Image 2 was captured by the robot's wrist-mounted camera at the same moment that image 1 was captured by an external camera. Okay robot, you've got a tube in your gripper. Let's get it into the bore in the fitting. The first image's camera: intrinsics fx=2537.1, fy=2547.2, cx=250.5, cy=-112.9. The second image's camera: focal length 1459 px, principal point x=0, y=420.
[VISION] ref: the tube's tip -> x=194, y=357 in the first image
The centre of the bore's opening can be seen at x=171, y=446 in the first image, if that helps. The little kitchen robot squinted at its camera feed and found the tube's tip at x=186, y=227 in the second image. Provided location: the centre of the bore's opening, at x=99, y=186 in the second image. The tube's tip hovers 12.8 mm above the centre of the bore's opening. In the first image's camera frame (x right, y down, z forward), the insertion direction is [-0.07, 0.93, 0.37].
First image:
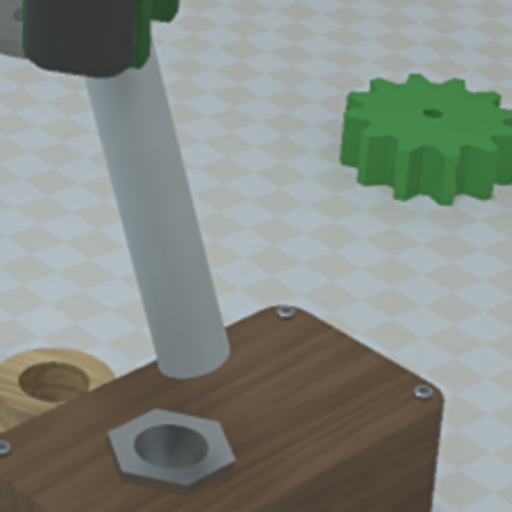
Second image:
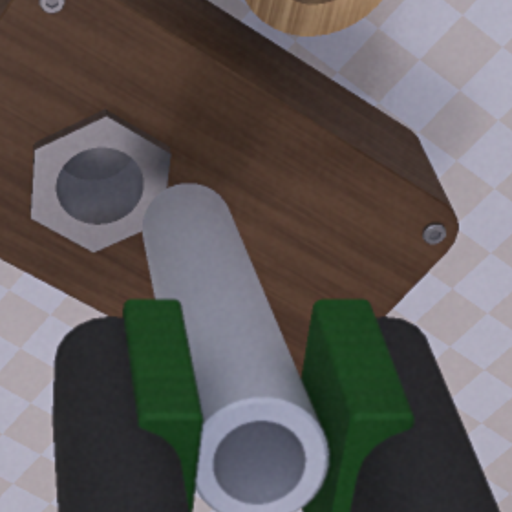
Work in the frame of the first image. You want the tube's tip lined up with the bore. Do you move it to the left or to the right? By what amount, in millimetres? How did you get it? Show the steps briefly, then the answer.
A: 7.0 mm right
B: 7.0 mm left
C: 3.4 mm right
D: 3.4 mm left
Tip at x=194, y=357, bore at x=171, y=446
Gap along the axis ≈ 12.8 mm
Pushed straight in, it lands at x=190, y=409
Its miss has a component of 16.6 px to the right
Scale that way ≈ 4.82 px/mm
Offset = 16.6 / 4.82 = 3.4 mm
So: D
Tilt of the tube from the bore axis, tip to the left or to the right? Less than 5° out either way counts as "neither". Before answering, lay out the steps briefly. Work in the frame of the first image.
Tip at x=194, y=357
50 mm back along its center line: x=140, y=145
If it were straight, that would be at x=209, y=142
The difference has a component of 69.0 px to the left
At about 4.98 px/mm, that's 69.0 / 4.98 = 13.9 mm
Its tail end leans asin(13.9 / 50) = 16° that way, so its tip points to the right
So: right
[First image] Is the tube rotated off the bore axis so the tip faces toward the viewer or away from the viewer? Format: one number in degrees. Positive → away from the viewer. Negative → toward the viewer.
-1
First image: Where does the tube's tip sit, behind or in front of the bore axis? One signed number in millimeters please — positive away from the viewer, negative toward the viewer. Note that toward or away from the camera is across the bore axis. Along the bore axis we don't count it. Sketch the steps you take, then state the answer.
The first image: tip at x=194, y=357, bore at x=171, y=446
The second image: tip at x=186, y=227, bore at x=99, y=186
Let g be the gap along the axis, d the offset away from the first image's camera, and s the offset to the right in the first image
s ≈ 3.4 mm
In the first image it looks 18.2 mm out along the axis: 0.83 g + 0.56 d = 18.2
In the second image it looks 13.8 mm across the axis (right is positive): 1.0 d + 0.05 s = 13.8
Solving: g = 12.7 mm, d = 13.6 mm
So: 13.6
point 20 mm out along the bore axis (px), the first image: x=177, y=362
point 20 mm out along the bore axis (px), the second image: x=107, y=247
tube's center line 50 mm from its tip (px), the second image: x=216, y=324
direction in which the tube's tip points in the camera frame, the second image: [0.04, -0.39, 0.92]
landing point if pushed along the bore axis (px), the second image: x=179, y=189
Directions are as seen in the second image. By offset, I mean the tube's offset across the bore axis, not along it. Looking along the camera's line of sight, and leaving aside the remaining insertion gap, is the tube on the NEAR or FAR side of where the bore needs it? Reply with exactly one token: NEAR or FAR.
FAR
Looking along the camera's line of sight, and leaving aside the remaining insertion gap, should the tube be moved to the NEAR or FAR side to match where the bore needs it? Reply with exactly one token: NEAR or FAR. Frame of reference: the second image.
NEAR
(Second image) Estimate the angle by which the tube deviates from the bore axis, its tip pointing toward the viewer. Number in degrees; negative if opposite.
-16
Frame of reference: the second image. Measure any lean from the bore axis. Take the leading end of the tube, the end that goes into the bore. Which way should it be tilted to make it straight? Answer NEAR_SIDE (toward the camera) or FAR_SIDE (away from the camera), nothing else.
NEAR_SIDE
